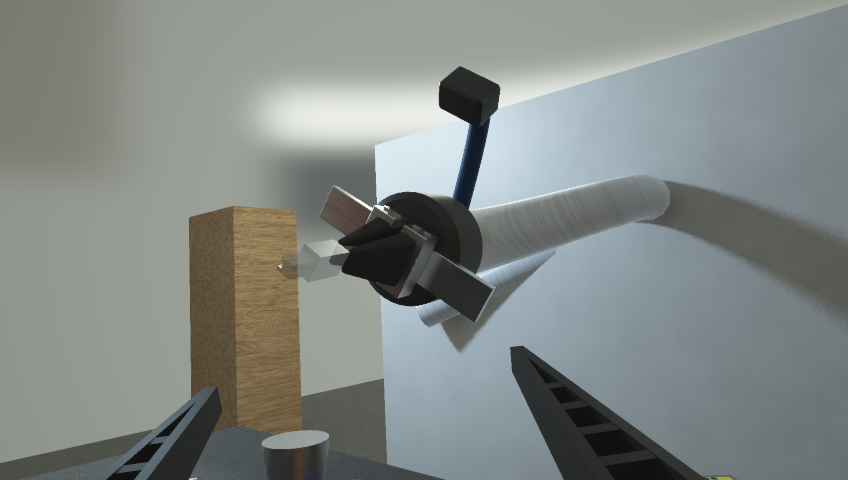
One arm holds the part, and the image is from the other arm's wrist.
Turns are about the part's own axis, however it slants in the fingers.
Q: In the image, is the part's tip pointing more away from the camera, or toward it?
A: Toward
